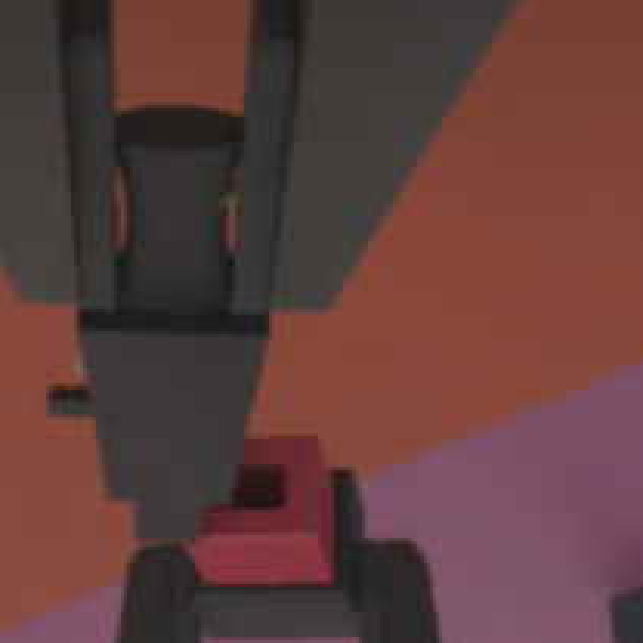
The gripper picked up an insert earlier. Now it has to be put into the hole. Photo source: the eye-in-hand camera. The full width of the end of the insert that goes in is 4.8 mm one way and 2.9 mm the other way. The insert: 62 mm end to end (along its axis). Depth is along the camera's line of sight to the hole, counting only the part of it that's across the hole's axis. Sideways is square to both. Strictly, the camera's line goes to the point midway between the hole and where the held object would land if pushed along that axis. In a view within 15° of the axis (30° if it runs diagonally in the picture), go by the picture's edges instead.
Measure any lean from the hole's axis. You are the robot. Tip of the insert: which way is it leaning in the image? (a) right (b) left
b
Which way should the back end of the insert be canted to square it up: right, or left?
It should be canted left.
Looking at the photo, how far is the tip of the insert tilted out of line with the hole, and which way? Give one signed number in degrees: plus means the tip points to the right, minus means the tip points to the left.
-9°
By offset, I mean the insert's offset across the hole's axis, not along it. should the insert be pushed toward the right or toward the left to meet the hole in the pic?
toward the right
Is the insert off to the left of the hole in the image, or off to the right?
It's off to the left.
